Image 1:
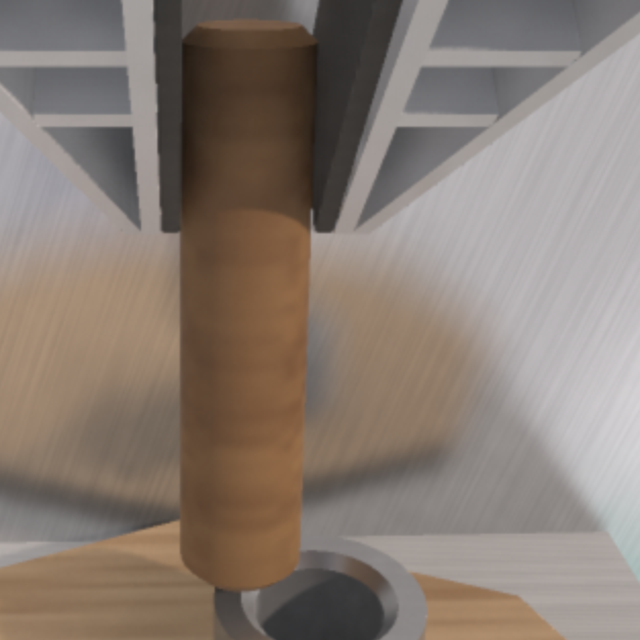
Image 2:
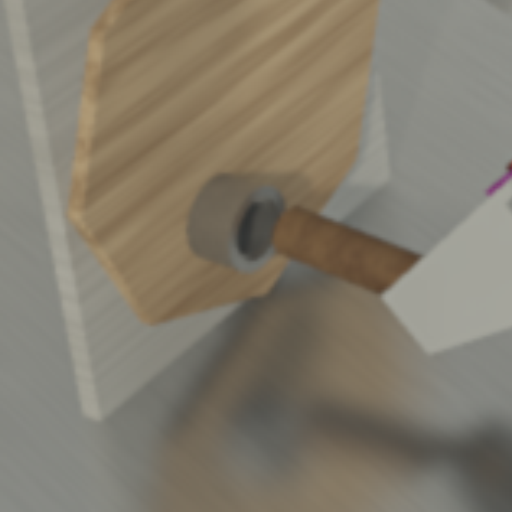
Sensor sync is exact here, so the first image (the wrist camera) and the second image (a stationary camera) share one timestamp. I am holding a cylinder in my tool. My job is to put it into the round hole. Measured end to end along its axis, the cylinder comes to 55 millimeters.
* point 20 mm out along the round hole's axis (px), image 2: (329, 252)
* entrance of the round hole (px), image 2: (257, 229)
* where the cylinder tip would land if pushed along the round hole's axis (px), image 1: (239, 574)
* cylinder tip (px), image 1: (239, 564)

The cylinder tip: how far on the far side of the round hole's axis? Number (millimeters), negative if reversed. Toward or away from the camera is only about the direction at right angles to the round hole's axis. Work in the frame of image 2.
8.4

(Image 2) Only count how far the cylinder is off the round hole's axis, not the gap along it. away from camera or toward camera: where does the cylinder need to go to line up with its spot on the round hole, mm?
toward camera, 8.4 mm
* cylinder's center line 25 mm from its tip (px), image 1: (243, 336)
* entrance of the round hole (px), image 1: (319, 598)
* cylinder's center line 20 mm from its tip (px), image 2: (354, 256)

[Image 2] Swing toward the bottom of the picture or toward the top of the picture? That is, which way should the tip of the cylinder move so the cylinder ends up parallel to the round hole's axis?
down

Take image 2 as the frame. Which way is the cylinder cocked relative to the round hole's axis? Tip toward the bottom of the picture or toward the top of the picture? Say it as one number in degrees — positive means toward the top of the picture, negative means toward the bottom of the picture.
3.5
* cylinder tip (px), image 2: (284, 228)
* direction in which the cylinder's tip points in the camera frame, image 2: [-0.89, -0.31, 0.33]
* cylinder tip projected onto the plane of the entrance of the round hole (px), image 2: (280, 227)

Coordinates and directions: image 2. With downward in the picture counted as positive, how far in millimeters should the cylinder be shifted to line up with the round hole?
+2.2 mm

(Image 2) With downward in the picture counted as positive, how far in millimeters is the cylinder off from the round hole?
-2.2 mm

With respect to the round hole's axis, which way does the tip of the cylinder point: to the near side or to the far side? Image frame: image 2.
near side

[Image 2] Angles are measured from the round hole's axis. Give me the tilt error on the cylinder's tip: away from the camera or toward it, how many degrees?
Toward the camera, 1.5°
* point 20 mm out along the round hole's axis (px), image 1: (324, 420)
